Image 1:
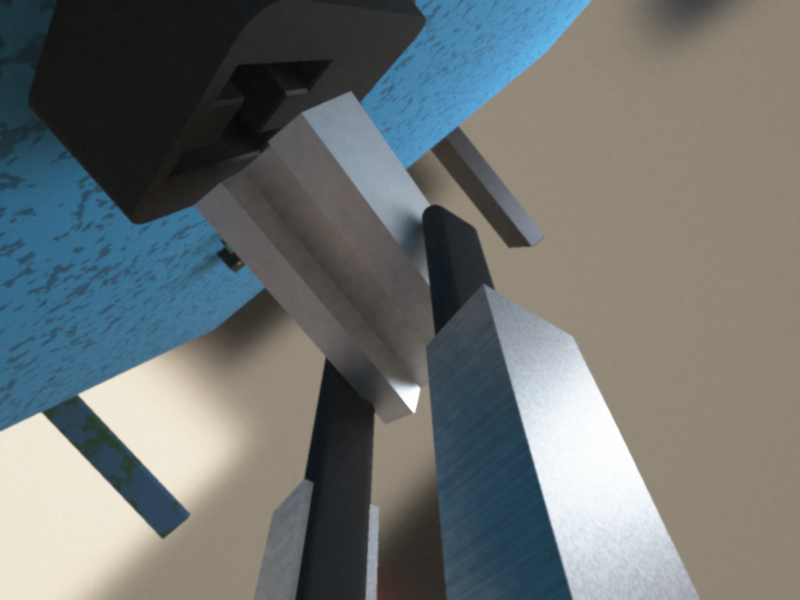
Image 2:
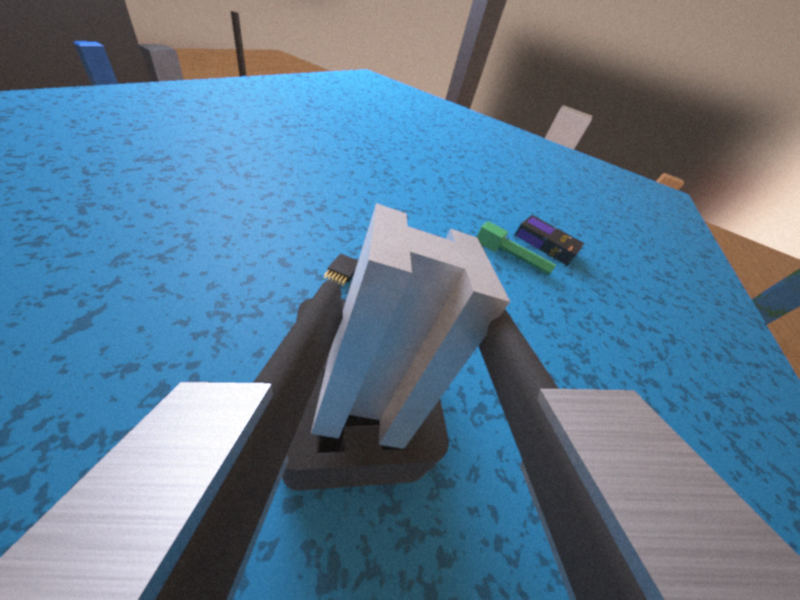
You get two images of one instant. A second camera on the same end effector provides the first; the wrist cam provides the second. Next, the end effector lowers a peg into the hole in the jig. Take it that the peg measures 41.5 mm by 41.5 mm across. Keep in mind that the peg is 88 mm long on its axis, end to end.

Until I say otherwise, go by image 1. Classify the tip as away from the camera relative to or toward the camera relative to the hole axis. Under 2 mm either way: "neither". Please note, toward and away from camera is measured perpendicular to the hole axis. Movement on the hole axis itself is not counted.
neither

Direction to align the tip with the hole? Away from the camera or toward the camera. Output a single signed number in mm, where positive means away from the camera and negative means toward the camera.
+1.4

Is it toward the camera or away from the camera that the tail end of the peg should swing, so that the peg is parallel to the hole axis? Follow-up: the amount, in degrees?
toward, 11.6°

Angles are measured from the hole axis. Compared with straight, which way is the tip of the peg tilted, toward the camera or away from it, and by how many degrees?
Toward the camera, 11.6°

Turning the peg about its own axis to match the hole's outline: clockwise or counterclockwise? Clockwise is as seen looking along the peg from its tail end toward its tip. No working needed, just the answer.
counterclockwise

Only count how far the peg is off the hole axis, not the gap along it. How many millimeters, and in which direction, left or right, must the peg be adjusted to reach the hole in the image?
0.9 mm, left
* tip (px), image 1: (277, 144)
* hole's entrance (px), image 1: (252, 119)
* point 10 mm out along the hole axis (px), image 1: (275, 146)
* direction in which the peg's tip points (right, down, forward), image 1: [-0.58, -0.76, -0.29]
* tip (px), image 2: (362, 399)
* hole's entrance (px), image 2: (363, 407)
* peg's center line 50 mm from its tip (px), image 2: (396, 328)
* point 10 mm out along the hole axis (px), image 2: (365, 398)
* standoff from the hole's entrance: 10.5 mm
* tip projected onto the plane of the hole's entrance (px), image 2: (360, 408)
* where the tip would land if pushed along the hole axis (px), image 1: (253, 115)

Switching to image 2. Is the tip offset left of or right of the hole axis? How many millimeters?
left, 1.3 mm

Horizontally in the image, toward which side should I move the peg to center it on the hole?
The right.
